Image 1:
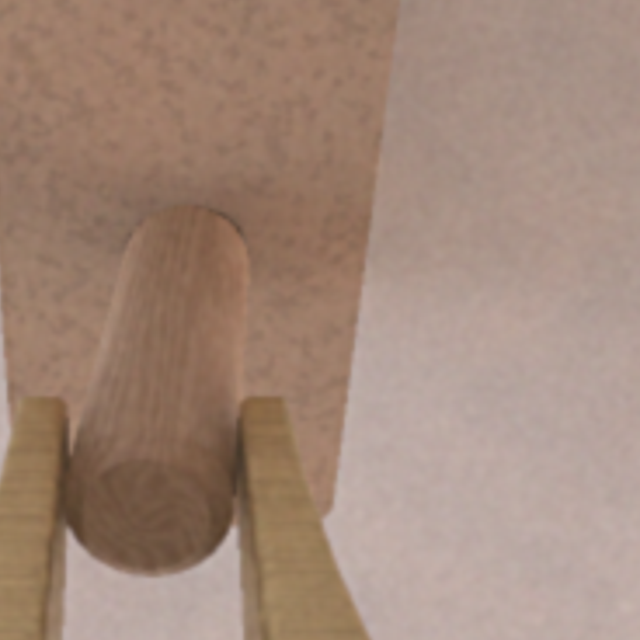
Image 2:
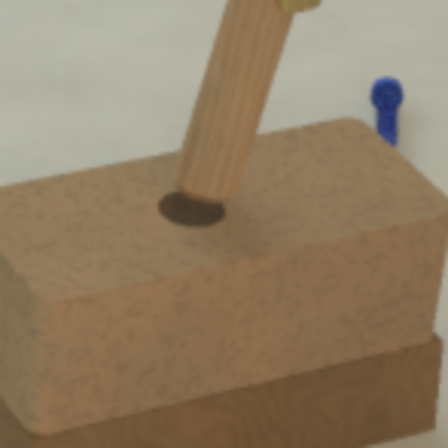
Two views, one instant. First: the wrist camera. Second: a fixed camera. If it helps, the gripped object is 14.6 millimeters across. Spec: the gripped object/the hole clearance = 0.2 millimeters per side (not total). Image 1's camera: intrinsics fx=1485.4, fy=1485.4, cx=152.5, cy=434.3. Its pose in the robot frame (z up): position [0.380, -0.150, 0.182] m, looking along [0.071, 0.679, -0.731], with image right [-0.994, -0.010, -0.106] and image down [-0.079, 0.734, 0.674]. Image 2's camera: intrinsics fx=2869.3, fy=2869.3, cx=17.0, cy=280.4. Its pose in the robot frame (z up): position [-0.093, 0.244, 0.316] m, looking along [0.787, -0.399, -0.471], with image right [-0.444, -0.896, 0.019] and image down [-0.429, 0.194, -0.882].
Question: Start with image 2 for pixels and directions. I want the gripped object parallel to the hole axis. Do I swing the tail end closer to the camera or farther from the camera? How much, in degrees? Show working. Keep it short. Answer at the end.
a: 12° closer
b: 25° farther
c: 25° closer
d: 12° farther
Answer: If it were straight, the gripped object would be seen about 59° from end-on
It's seen about 71° from end-on
Its tail end leans 71 - 59 = 12° farther from the camera, so its leading end points closer to the camera
Answer: a
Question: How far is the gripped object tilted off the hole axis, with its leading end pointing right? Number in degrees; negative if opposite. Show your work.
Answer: Leading end at (201, 194)
30 mm back along its center line: (241, 67)
If it were straight, that would be at (215, 74)
The difference has a component of 24.9 px right
At about 4.69 px/mm, that's 24.9 / 4.69 = 5.3 mm
Its tail end leans asin(5.3 / 30) = 10° that way, so its leading end points left
Answer: -10
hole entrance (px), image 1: (186, 256)
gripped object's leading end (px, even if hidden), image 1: (187, 258)
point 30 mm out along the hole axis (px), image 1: (191, 424)
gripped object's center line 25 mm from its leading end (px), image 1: (173, 345)
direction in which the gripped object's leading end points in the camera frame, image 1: [0.08, -0.46, 0.88]
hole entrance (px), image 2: (191, 209)
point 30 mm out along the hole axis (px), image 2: (205, 89)
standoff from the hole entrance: 3.4 mm
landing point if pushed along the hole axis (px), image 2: (200, 207)
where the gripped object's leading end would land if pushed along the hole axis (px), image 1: (186, 242)
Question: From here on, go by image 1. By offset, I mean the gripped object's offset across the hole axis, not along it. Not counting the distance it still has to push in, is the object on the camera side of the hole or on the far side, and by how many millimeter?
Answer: On the camera side, 2.2 mm.
